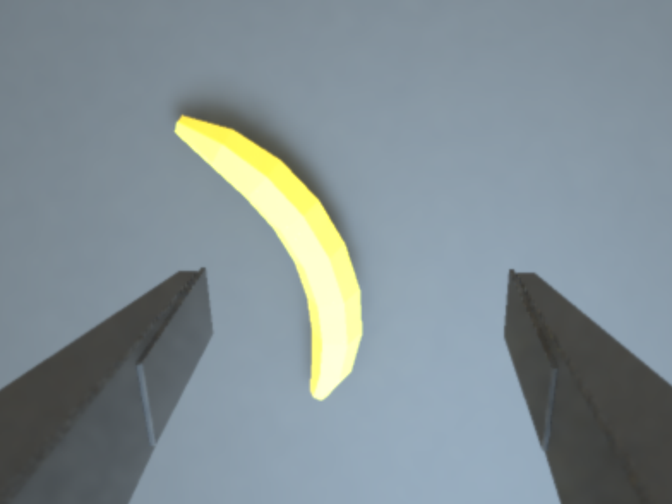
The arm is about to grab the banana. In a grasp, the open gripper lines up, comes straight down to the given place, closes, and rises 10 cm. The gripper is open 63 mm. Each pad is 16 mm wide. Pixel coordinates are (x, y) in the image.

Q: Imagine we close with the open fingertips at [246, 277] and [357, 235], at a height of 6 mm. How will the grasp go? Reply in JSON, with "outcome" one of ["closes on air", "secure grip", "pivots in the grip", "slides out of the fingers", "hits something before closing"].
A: {"outcome": "secure grip"}
